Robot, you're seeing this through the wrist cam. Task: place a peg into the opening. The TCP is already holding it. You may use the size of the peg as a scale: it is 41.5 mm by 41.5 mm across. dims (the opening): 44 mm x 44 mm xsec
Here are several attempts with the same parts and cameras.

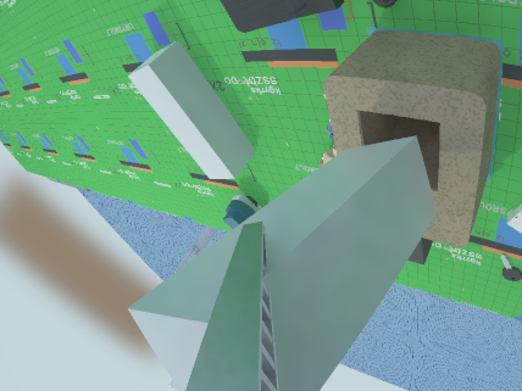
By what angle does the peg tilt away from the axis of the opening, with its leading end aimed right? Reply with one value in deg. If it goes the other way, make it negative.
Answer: 8

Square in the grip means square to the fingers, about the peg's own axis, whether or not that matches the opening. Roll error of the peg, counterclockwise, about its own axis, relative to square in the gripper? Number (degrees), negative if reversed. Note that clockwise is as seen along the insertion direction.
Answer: 21

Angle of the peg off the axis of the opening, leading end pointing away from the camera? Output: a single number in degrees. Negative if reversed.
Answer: 16
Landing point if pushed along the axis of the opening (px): (401, 159)

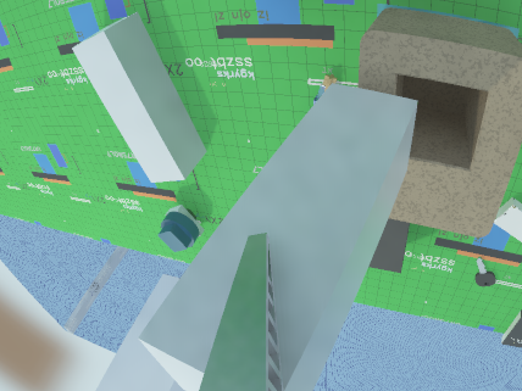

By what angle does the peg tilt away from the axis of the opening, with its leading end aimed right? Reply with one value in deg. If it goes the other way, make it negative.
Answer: 6

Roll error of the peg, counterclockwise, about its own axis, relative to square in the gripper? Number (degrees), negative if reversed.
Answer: -9

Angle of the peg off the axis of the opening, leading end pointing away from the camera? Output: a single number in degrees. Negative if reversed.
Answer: -7
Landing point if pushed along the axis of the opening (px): (373, 122)

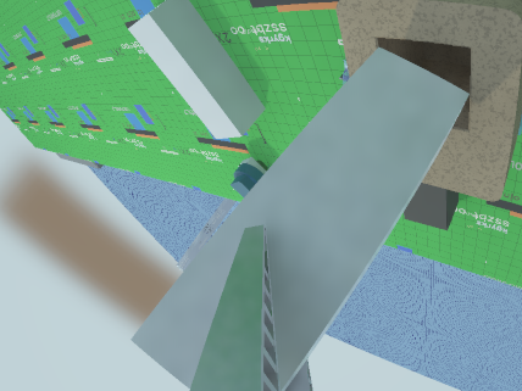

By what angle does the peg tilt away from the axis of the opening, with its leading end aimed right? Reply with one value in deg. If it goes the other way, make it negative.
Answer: 2

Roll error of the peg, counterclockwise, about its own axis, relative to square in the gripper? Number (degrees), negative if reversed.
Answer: -21

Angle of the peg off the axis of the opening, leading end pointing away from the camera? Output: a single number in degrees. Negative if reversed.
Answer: -7
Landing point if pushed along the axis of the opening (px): (423, 84)
